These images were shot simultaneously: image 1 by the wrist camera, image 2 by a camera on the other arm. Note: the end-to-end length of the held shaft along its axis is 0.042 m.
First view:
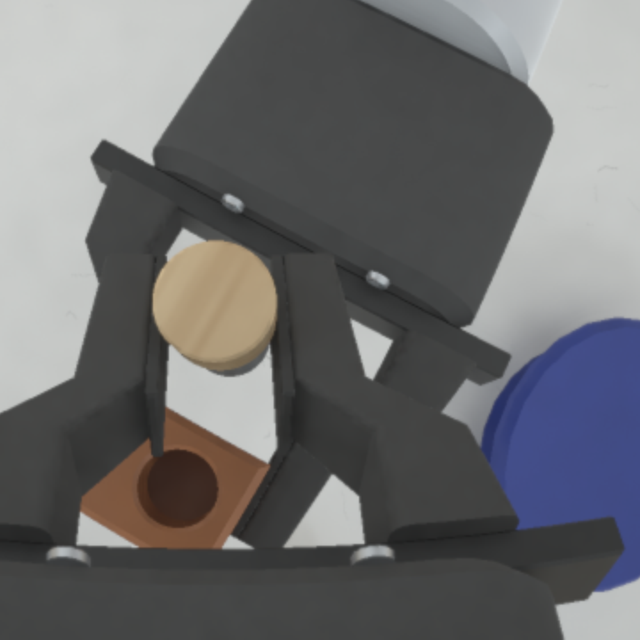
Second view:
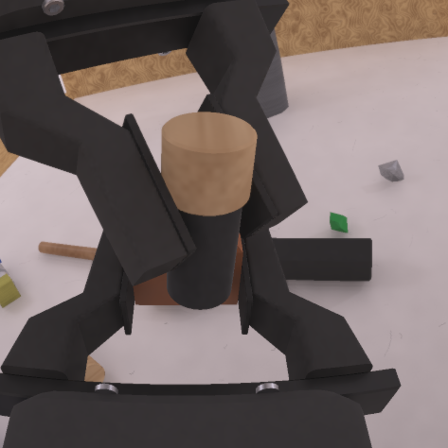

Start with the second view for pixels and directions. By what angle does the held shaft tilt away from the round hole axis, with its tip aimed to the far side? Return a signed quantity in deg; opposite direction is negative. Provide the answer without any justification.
-1
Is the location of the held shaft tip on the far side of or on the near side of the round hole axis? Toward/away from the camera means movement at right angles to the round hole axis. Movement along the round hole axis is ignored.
near side
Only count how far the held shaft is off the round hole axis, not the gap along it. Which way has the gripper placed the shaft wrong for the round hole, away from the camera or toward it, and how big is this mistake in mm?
Toward the camera, 30.6 mm.
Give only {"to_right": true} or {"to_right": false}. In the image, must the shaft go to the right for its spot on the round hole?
{"to_right": false}
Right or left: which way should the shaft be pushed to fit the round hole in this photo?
It should be pushed to the left.
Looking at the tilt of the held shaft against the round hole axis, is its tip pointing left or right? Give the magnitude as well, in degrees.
2 deg left
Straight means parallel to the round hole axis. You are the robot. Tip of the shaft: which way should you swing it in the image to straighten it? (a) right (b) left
a
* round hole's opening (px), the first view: (177, 488)
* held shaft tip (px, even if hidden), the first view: (230, 338)
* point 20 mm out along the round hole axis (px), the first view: (167, 495)
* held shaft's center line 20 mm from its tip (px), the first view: (223, 322)
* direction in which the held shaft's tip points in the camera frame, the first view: [0.06, 0.37, 0.93]
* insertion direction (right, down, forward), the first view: [0.02, 0.38, 0.93]
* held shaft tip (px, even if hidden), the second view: (198, 290)
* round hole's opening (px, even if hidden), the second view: (177, 220)
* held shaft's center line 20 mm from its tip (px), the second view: (203, 223)
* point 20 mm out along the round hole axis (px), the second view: (176, 162)
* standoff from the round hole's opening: 2.4 mm
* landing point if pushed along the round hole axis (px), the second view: (198, 296)
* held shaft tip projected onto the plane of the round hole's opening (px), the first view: (230, 339)
